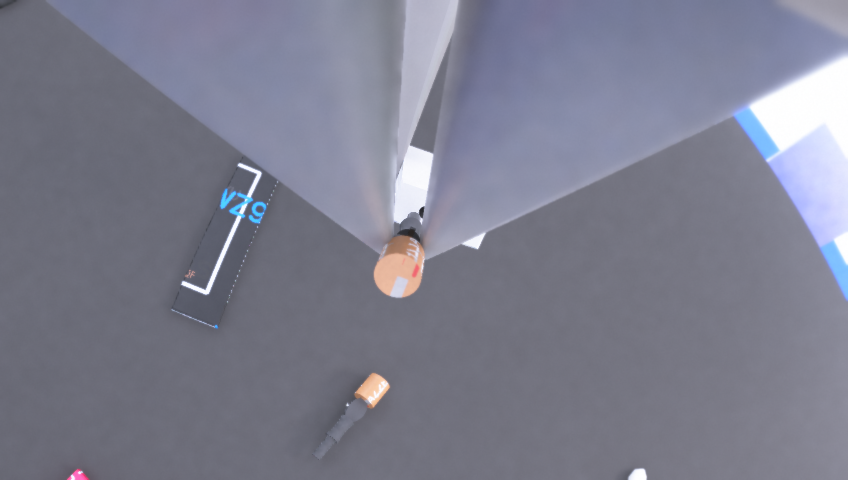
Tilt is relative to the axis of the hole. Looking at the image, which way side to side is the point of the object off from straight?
Right
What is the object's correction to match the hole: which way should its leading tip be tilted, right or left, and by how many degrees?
Left, 3 degrees
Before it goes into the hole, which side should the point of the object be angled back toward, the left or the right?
It should be angled back toward the left.
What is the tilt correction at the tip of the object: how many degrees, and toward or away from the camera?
10° toward the camera
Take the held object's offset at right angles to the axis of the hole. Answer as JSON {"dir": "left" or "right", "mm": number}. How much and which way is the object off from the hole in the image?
{"dir": "left", "mm": 3}
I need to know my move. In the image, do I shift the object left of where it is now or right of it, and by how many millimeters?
Right of it, 3 mm
